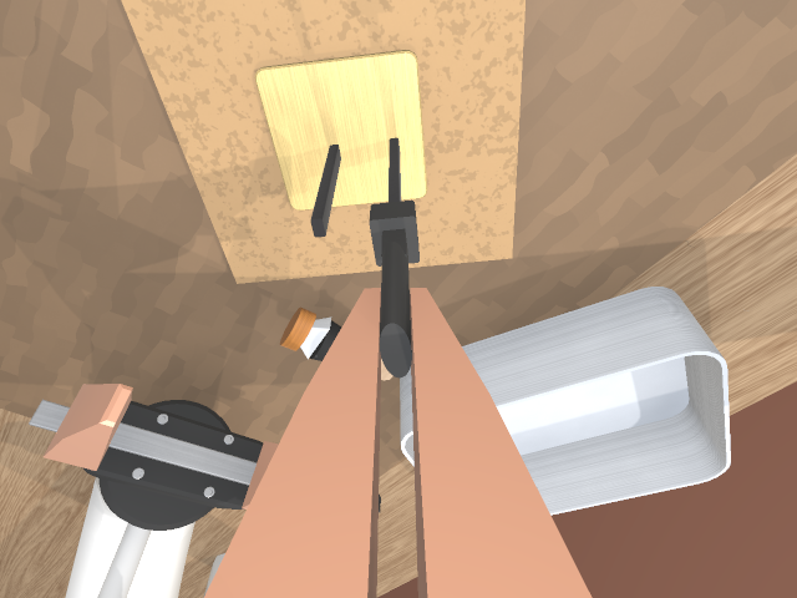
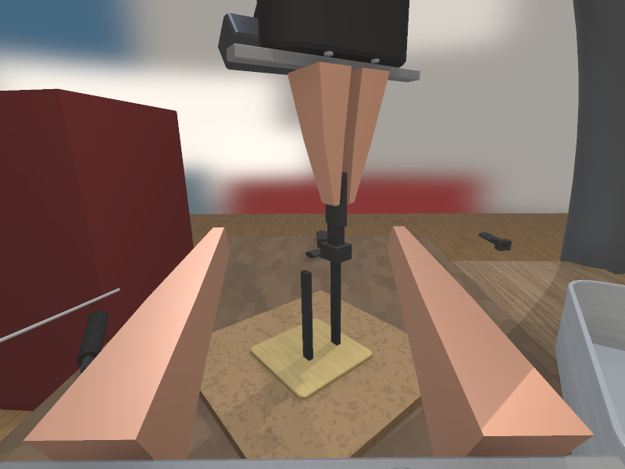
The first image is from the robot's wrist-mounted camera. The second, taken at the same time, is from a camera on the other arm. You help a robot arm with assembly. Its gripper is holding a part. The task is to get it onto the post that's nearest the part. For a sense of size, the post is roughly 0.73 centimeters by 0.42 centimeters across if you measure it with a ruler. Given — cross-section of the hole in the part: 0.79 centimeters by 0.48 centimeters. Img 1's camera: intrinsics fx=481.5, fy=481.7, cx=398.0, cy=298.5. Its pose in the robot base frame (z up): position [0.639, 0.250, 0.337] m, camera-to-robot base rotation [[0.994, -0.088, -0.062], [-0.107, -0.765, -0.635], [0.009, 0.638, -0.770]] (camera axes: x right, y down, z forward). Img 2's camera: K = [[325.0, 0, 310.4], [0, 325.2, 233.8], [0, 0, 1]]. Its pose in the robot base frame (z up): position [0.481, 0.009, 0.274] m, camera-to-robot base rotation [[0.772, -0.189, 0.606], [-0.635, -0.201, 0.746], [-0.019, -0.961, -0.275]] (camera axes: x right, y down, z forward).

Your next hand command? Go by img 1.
It's lined up and straight, so guide it straight on.
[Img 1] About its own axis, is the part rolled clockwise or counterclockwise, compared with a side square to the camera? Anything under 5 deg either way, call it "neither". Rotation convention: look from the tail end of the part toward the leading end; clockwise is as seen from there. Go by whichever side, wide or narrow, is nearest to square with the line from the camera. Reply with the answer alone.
Counterclockwise
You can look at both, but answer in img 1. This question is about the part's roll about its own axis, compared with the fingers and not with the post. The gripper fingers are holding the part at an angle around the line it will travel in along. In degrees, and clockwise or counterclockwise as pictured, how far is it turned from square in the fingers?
6 degrees, counterclockwise
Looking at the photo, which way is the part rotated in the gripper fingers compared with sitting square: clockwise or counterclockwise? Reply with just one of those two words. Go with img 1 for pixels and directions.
counterclockwise
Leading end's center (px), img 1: (395, 225)
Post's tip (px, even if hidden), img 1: (395, 220)
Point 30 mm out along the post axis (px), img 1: (395, 272)
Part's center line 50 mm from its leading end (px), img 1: (395, 325)
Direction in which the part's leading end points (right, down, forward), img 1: [-0.01, -0.64, 0.77]
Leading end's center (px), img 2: (335, 258)
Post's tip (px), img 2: (335, 262)
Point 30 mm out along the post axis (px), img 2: (335, 220)
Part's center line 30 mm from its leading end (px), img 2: (335, 216)
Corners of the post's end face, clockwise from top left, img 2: (330, 261), (334, 260), (341, 262), (337, 264)
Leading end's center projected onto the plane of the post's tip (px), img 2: (335, 262)
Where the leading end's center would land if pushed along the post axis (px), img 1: (395, 220)
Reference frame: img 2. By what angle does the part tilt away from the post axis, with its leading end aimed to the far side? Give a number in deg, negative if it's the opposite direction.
0
